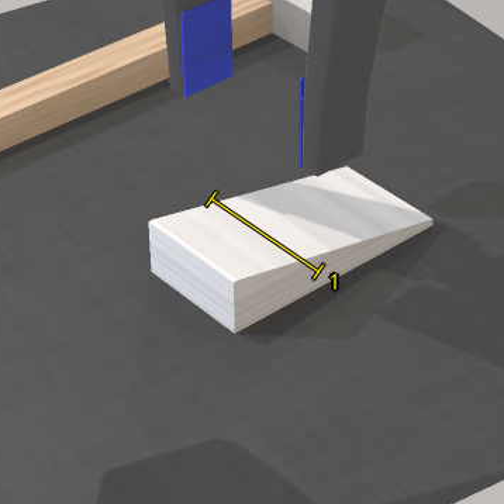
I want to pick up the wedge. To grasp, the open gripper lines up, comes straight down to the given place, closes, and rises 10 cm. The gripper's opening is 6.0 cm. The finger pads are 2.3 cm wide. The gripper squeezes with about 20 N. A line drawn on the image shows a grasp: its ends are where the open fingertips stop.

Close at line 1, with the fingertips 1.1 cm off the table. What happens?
It's held firmly, and lifts cleanly.
